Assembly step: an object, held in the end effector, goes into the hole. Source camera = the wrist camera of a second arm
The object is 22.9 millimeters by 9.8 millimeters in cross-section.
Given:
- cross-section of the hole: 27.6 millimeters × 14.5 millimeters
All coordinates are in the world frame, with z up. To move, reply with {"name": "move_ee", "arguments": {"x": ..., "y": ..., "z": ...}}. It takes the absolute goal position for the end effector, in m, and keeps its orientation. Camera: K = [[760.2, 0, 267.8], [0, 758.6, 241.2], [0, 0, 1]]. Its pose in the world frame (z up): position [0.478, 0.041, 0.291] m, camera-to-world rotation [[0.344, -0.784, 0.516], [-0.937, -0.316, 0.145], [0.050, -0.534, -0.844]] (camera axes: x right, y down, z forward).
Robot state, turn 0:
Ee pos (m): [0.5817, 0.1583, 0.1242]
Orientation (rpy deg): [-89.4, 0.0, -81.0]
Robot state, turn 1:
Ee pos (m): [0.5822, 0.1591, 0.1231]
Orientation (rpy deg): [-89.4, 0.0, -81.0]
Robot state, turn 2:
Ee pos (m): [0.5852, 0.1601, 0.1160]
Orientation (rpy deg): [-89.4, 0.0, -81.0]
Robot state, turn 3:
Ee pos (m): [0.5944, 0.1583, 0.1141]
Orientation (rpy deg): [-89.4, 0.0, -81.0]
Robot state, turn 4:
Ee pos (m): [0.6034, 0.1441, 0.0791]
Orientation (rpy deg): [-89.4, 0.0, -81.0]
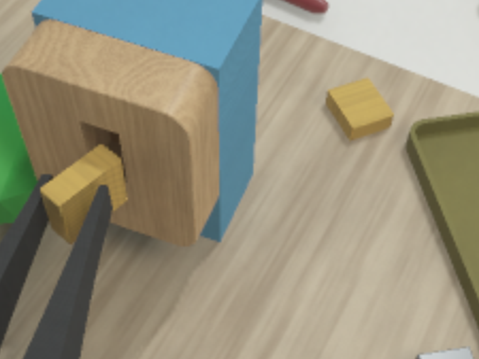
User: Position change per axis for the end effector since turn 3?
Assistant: [0.0090, -0.0142, -0.0350]
